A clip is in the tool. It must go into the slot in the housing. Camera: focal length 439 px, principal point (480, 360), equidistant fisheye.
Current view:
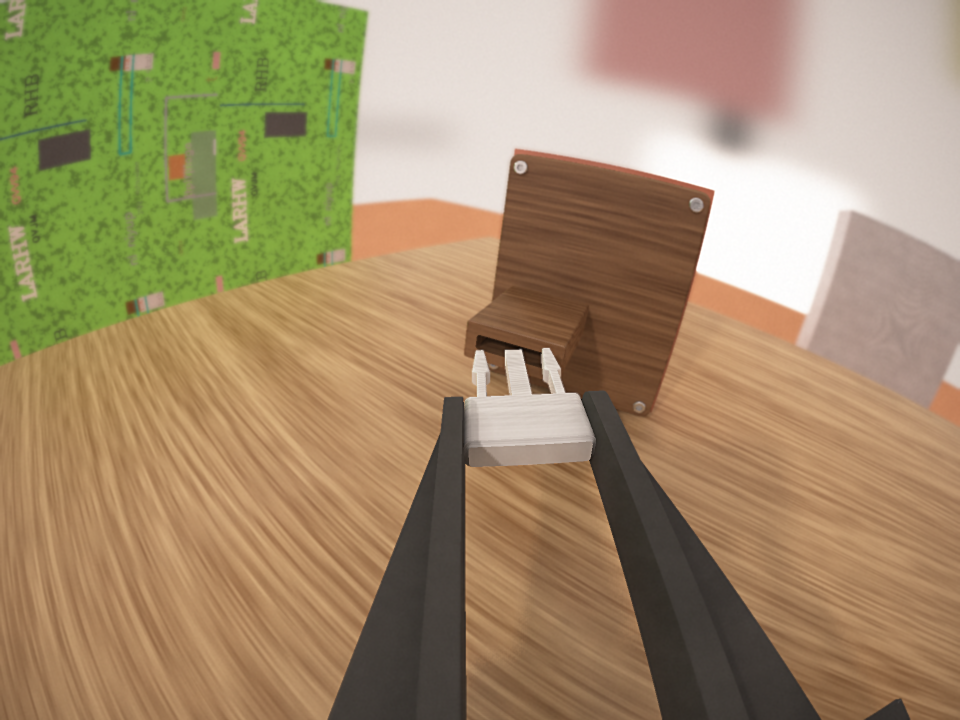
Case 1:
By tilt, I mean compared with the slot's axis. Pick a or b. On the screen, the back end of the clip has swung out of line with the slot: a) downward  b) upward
a
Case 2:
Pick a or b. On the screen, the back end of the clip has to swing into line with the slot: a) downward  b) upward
b
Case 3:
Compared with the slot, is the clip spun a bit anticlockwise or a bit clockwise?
anticlockwise
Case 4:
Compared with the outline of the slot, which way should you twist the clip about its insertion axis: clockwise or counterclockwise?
Twist it clockwise.
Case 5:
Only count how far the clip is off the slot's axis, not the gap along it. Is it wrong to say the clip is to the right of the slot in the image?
No
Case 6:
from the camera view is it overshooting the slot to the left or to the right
to the right
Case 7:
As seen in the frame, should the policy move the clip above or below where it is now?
Below
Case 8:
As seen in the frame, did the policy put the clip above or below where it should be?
Above
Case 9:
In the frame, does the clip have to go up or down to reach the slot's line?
It has to go down in the frame.
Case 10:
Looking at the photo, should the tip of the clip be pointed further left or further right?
It should be pointed further right.
